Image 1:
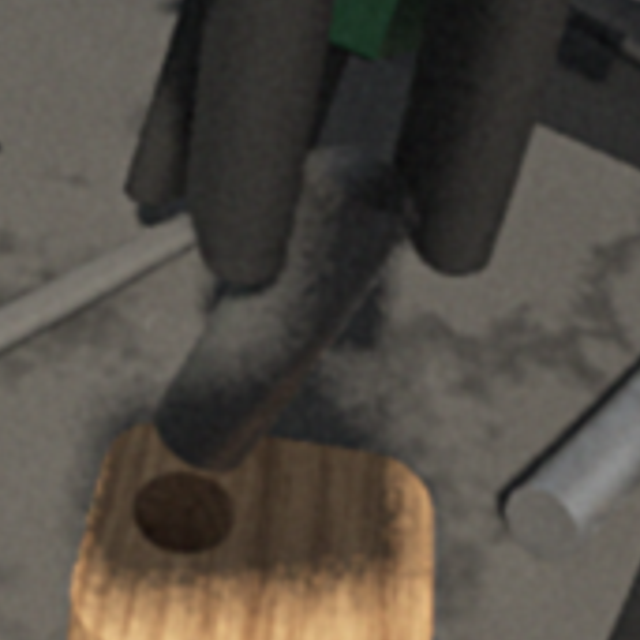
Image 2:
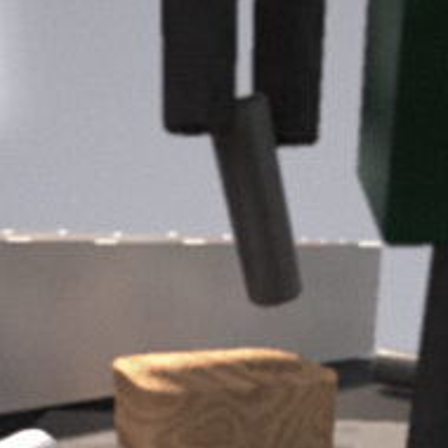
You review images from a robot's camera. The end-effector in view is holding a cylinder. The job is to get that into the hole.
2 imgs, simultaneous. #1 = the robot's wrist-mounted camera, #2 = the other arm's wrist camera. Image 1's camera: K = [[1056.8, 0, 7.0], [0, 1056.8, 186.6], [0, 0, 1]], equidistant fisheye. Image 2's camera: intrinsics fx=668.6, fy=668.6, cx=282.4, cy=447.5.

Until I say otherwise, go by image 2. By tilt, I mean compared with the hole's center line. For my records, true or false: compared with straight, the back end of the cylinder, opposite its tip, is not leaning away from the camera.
True
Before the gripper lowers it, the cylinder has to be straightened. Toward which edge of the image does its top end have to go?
Right
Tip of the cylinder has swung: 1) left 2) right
2
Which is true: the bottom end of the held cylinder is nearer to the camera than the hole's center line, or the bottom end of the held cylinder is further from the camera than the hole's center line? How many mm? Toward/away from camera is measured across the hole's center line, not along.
0 mm
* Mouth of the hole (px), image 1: [184, 511]
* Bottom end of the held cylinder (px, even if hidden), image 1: [197, 436]
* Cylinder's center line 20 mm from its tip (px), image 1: [262, 342]
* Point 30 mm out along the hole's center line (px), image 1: [210, 381]
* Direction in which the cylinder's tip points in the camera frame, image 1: [-0.30, 0.75, 0.59]
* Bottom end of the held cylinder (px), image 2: [276, 298]
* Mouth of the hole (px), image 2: [273, 367]
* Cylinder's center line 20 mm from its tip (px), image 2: [260, 221]
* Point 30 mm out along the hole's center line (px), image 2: [277, 252]
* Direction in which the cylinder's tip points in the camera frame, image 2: [0.20, 0.85, 0.49]
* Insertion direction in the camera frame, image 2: [-0.04, 0.95, 0.32]
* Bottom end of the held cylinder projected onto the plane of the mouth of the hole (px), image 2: [274, 367]
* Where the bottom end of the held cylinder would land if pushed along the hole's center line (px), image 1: [182, 510]
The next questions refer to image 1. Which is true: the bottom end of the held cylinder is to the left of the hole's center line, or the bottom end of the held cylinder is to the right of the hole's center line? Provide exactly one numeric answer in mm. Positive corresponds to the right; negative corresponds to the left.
0
